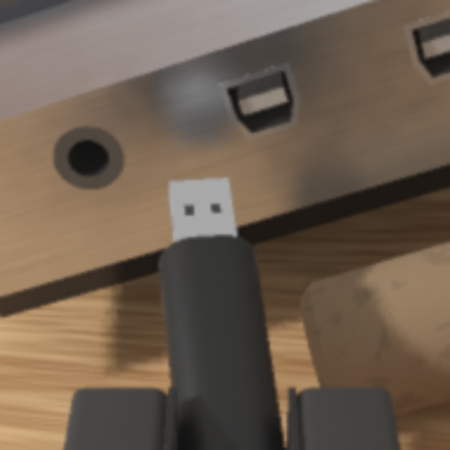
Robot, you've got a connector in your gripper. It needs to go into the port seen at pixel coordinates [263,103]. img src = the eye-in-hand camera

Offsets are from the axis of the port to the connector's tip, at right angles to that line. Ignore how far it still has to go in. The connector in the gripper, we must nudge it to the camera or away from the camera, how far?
To the camera, 8.0 mm.
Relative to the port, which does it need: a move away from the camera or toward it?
toward
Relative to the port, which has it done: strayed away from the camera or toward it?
away
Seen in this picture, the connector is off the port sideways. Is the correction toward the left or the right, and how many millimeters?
Toward the right, 9.6 mm
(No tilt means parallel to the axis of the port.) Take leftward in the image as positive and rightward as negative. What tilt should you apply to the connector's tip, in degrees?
-4°
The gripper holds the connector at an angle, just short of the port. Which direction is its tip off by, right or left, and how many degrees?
Left, 4 degrees
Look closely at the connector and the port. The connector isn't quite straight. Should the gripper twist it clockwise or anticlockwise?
anticlockwise
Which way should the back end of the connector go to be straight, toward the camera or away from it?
Toward the camera, by 15°.
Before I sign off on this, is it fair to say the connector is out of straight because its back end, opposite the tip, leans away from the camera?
Yes
